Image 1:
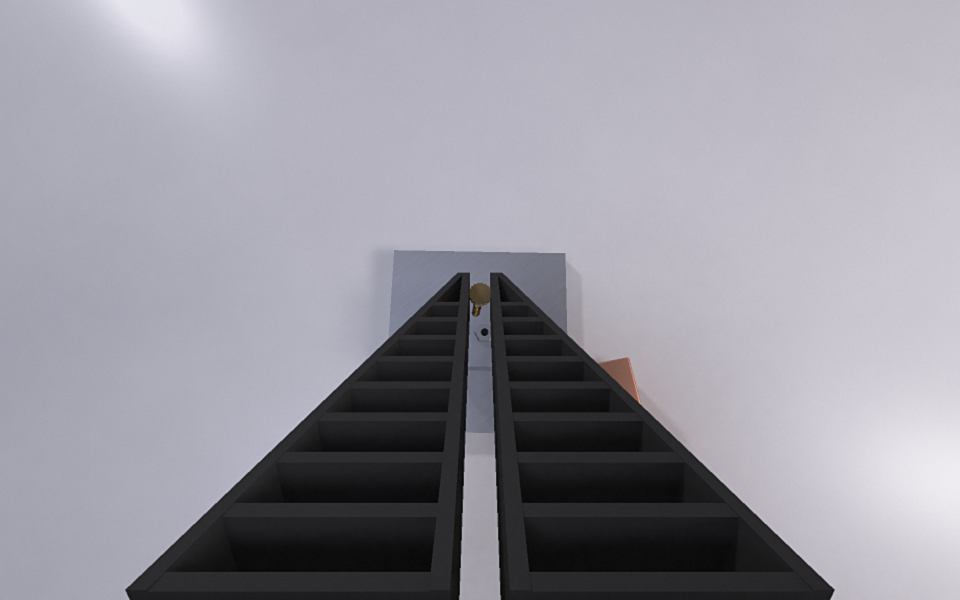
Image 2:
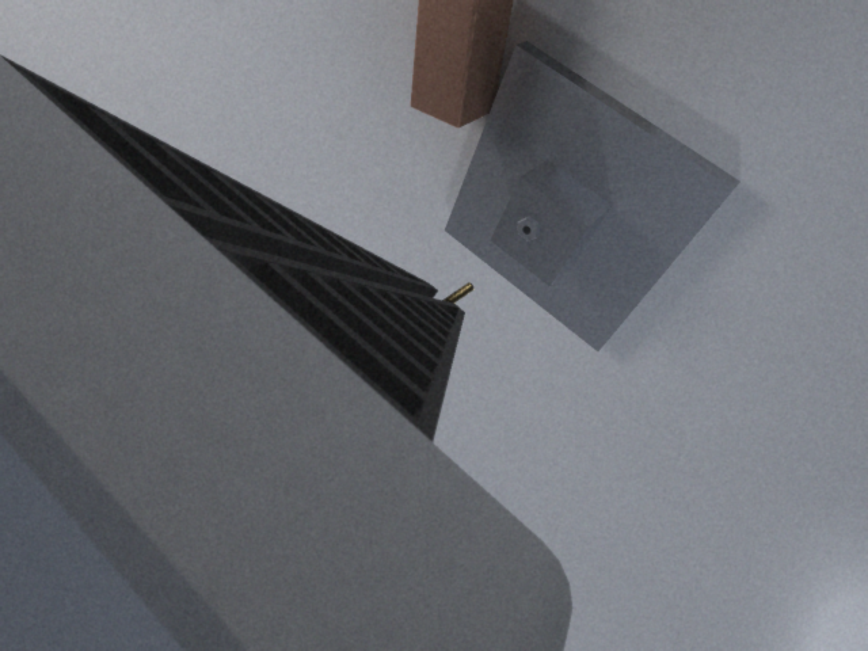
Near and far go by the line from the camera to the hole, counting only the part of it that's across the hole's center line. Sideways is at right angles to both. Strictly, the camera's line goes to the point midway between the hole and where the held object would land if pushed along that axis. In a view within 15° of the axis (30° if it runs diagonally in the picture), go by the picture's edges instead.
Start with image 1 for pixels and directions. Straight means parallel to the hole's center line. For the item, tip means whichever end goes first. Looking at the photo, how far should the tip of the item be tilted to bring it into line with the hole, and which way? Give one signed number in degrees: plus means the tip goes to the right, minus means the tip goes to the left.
4°
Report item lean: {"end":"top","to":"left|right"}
{"end":"top","to":"right"}
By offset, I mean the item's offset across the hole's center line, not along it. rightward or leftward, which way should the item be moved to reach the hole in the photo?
rightward
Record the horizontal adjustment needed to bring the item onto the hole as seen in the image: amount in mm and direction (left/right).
3.5 mm right
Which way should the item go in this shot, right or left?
It should go right.
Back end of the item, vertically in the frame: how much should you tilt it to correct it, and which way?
4°, down
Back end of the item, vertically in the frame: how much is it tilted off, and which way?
4°, up
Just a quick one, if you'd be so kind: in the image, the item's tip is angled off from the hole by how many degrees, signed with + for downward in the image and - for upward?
+4°
